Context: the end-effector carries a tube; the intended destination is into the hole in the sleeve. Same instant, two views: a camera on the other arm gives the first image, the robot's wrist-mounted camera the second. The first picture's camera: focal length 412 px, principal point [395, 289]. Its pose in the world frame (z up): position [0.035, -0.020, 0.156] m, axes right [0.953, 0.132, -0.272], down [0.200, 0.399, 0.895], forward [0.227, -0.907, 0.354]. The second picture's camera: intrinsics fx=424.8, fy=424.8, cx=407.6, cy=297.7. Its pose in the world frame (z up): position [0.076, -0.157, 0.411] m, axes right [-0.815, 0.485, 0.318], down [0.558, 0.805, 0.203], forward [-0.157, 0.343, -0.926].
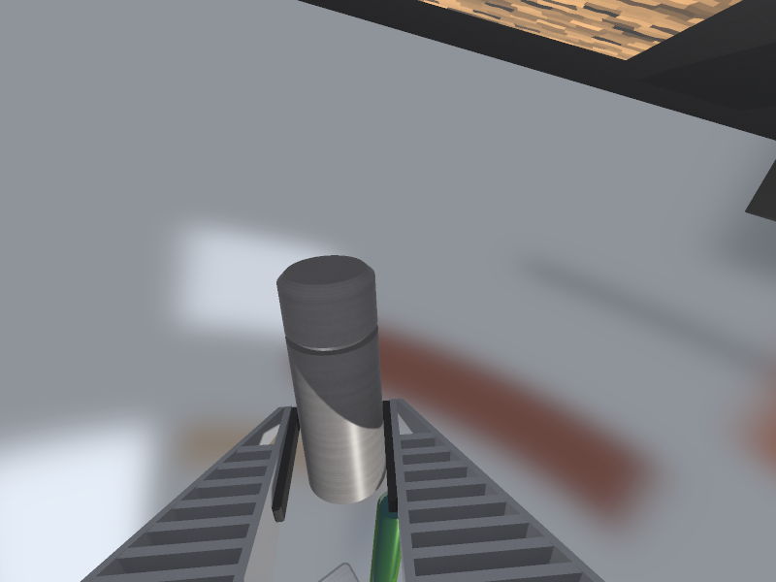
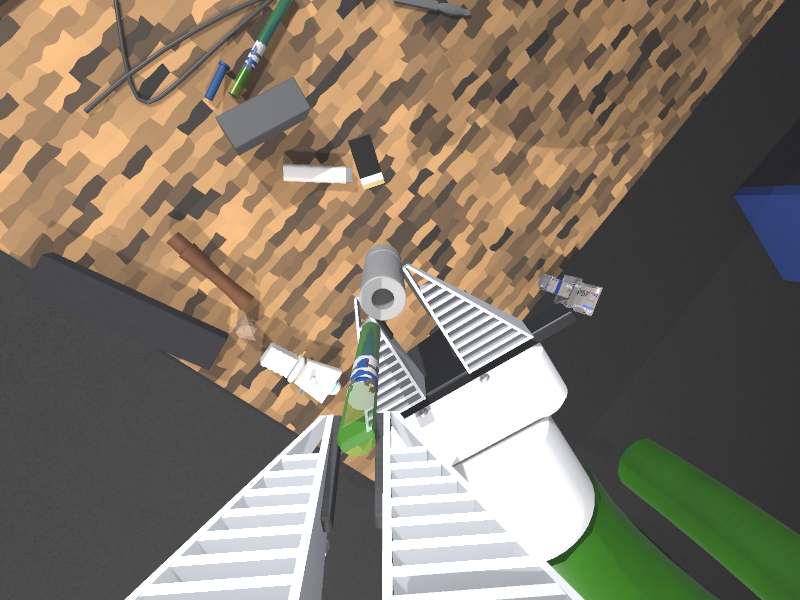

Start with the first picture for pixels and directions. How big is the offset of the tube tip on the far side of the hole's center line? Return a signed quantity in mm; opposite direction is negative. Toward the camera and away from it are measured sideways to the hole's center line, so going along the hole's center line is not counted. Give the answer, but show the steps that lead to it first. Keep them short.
The first picture: leading end at [393, 503], hole at [347, 471]
The second picture: leading end at [371, 330], hole at [382, 299]
Let g be the gap along the axis, d the offset away from the first picture's camera, and s the offset to the right in the first picture
s ≈ 11.0 mm
In the first picture it looks 9.2 mm out along the axis: 0.68 g - 0.73 d + 0.05 s = 9.2
In the second picture it looks -5.0 mm across the axis (right is positive): -0.51 d - 0.86 s = -5.0
Solving: g = 3.3 mm, d = -8.7 mm
Answer: -8.7
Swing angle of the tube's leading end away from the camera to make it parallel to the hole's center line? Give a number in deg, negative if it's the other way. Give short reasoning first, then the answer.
Leading end at [393, 503]
30 mm back along its center line: [385, 561]
If it were straight, that would be at [397, 579]
The difference has a component of 18.1 px away from the camera
At about 3.62 px/mm, that's 18.1 / 3.62 = 5.0 mm
Its rear end leans asin(5.0 / 30) = 10° that way, so its leading end points towards the camera
Answer: 10
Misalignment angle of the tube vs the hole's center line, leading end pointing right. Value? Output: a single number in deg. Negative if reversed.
5
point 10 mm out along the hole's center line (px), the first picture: [350, 498]
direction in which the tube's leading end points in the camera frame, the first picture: [0.08, -0.84, -0.54]
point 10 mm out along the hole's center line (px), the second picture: [382, 308]
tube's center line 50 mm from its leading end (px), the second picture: [365, 371]
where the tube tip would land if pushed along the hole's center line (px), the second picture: [371, 326]
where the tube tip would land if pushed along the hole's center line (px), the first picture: [393, 493]
